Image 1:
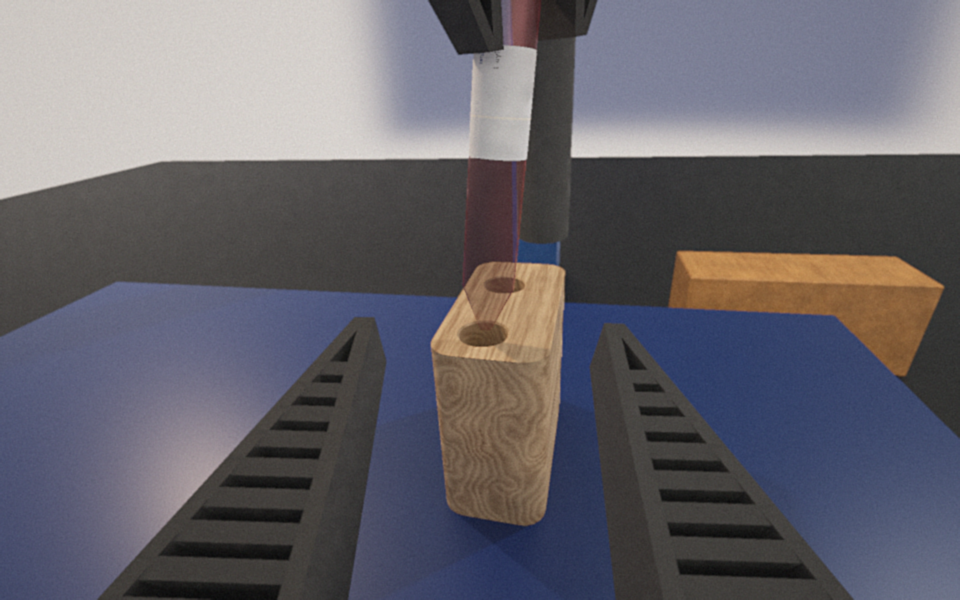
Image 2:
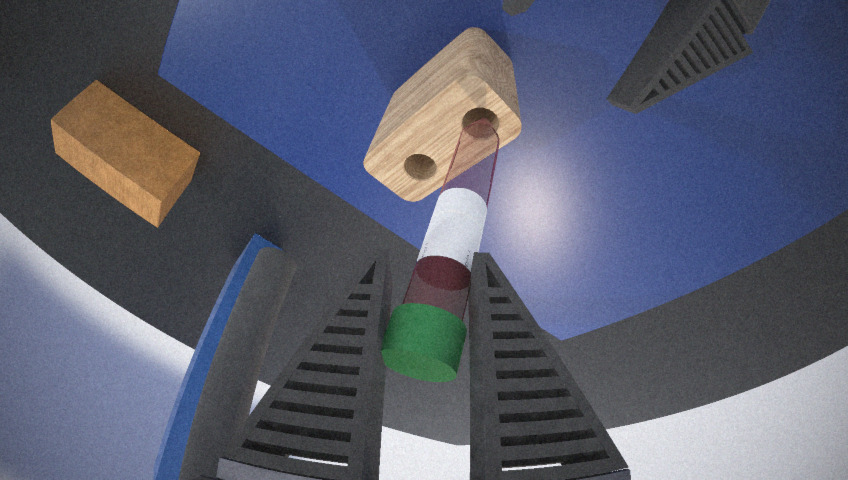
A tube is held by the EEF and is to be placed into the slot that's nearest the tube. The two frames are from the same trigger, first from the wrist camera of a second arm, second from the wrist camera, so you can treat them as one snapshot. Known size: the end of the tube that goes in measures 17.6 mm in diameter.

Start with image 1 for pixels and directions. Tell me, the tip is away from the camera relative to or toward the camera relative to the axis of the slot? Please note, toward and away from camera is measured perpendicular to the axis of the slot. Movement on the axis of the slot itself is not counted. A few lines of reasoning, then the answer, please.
Image 1: tip at (485, 327), slot at (483, 333)
Image 2: tip at (484, 122), slot at (480, 124)
Let g be the gap along the axis, d the offset away from image 1's camera, and s the offset to the right in image 1
s ≈ 0.8 mm
In image 1 it looks 1.8 mm out along the axis: 0.86 g + 0.51 d = 1.8
In image 2 it looks 1.7 mm across the axis (right is positive): -0.55 d - 0.84 s = 1.7
Solving: g = 4.7 mm, d = -4.3 mm
Answer: Toward
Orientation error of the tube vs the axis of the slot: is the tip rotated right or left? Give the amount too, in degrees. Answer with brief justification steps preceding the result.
Tip at (485, 327)
50 mm back along its center line: (495, 183)
If it were straight, that would be at (479, 185)
The difference has a component of 16.2 px right
At about 3.24 px/mm, that's 16.2 / 3.24 = 5.0 mm
Its rear end leans asin(5.0 / 50) = 6° that way, so its tip points left
Answer: 6 degrees left
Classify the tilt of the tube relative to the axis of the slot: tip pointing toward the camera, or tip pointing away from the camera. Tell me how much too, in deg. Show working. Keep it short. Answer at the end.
Tip at (485, 327)
50 mm back along its center line: (495, 183)
If it were straight, that would be at (479, 185)
The difference has a component of 2.1 px away from the camera
At about 0.73 px/mm, that's 2.1 / 0.73 = 2.9 mm
Its rear end leans asin(2.9 / 50) = 3° that way, so its tip points toward the camera
Answer: 3 degrees toward
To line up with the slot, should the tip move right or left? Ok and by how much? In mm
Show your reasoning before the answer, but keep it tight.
Tip at (485, 327), slot at (483, 333)
Gap along the axis ≈ 4.6 mm
Pushed straight in, it lands at (485, 339)
Its miss has a component of 2.3 px right
Scale that way ≈ 2.77 px/mm
Offset = 2.3 / 2.77 = 0.8 mm
Answer: 0.8 mm left
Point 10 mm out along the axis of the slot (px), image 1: (482, 308)
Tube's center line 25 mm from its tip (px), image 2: (476, 152)
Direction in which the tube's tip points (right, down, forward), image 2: [0.26, -0.74, 0.62]
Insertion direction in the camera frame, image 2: [0.14, -0.76, 0.64]
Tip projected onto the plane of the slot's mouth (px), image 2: (484, 117)
